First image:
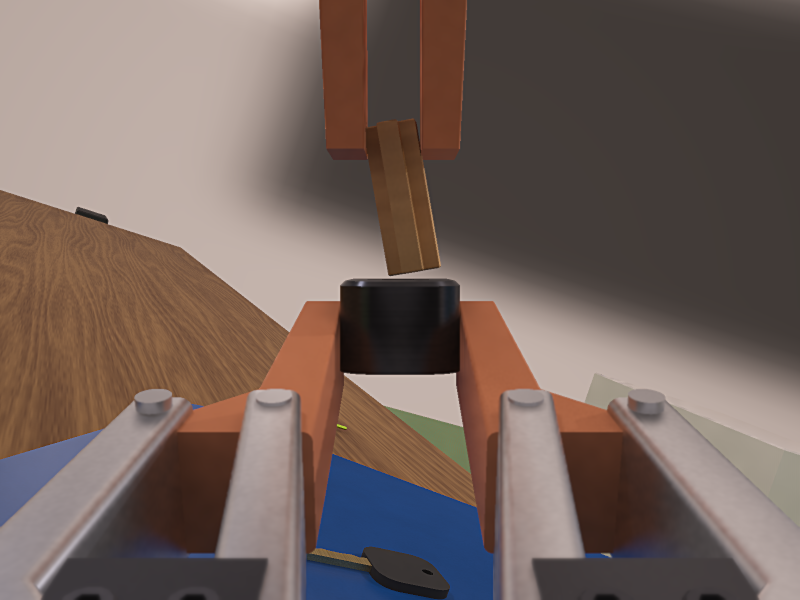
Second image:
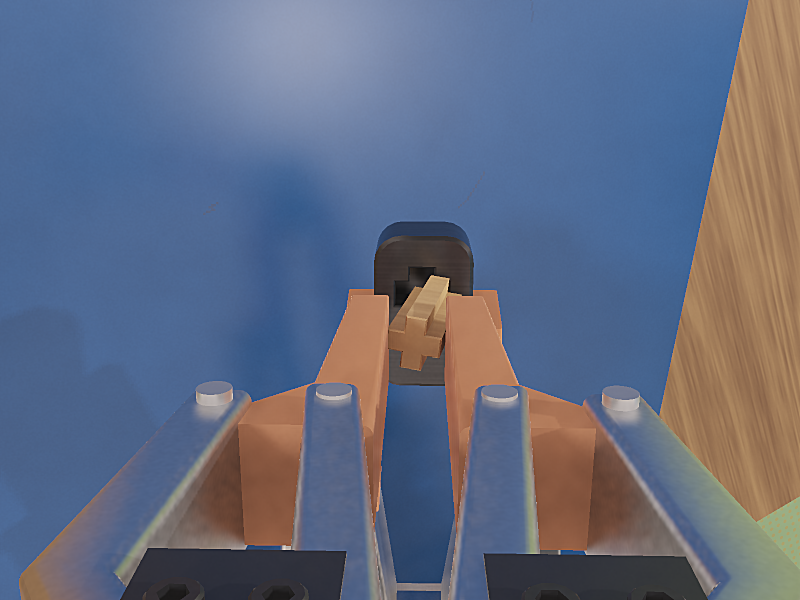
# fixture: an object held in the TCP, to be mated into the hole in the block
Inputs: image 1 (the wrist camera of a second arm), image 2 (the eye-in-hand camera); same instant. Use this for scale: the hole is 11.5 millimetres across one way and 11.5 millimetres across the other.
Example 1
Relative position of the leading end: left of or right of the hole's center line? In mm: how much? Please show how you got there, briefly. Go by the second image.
Leading end at (437, 299), hole at (421, 294)
Gap along the axis ≈ 1.5 mm
Pushed straight in, it lands at (437, 297)
Its miss has a component of 15.2 px right
Scale that way ≈ 4.66 px/mm
Offset = 15.2 / 4.66 = 3.3 mm
Answer: right, 3.3 mm

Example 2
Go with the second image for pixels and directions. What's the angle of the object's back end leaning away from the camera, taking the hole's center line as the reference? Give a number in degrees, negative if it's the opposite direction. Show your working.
Leading end at (437, 299)
20 mm back along its center line: (421, 328)
If it were straight, that would be at (439, 329)
The difference has a component of 1.0 px towards the camera
At about 4.96 px/mm, that's 1.0 / 4.96 = 0.2 mm
Its back end leans asin(0.2 / 20) = 1° that way, so its leading end points away from the camera
Answer: -1

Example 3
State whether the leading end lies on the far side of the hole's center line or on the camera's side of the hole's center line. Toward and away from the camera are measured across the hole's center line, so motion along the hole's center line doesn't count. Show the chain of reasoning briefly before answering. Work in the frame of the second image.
The second image: leading end at (437, 299), hole at (421, 294)
The first image: leading end at (415, 271), hole at (398, 279)
Let g be the gap along the axis, d the offset away from the second image's camera, and s the offset to the right in the second image
s ≈ 3.3 mm
In the second image it looks 1.0 mm out along the axis: 0.28 g + 0.96 d - 0.03 s = 1.0
In the first image it looks 1.4 mm out along the axis: 1.0 g - 0.02 d = 1.4
Solving: g = 1.4 mm, d = 0.7 mm
Answer: far side

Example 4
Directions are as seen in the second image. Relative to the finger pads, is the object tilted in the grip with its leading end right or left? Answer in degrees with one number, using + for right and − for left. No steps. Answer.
+10

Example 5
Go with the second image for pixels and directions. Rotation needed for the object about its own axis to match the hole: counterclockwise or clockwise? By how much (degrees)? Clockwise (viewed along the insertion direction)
counterclockwise, 7°

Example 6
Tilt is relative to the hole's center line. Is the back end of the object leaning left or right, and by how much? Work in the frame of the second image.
Left, 10°

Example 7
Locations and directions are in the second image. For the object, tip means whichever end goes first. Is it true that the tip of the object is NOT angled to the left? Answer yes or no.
yes

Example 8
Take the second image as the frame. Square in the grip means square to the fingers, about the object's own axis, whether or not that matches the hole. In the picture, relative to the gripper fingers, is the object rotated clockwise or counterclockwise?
It's rotated clockwise.

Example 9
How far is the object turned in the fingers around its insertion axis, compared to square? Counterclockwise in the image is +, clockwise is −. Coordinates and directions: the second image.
-7°
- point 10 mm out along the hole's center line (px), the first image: (398, 228)
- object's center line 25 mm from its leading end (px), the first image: (393, 144)
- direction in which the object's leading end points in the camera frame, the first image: [0.17, 0.98, 0.04]
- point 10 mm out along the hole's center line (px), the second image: (421, 308)
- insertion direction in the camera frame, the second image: [0.02, -0.29, 0.96]
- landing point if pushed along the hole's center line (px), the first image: (415, 279)
